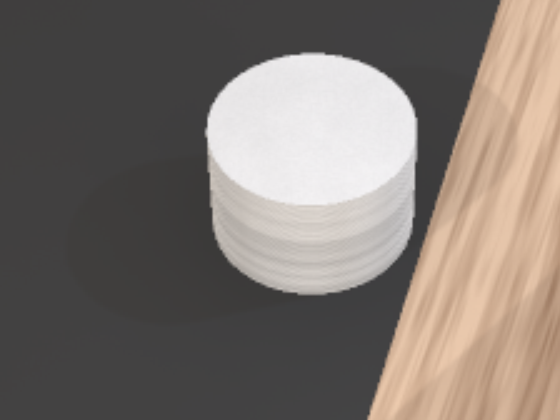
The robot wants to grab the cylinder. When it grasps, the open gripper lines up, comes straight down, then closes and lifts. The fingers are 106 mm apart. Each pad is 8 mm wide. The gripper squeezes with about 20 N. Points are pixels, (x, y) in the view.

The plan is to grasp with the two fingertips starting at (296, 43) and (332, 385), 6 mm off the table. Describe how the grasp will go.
It's held firmly, and lifts cleanly.
